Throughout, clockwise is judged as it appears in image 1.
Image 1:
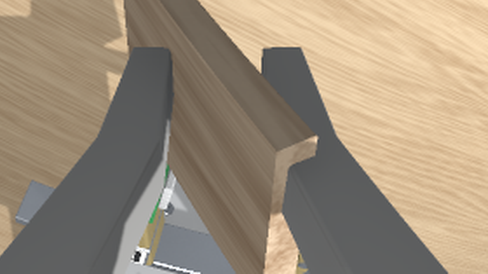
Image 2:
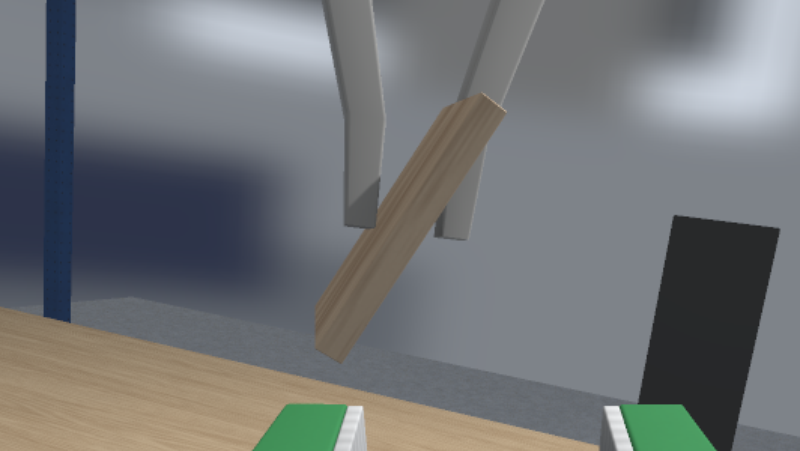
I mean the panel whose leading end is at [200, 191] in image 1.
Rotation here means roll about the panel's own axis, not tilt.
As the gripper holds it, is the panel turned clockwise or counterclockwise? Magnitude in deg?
counterclockwise, 27 degrees
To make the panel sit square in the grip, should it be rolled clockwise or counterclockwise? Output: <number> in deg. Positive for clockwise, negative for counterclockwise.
27
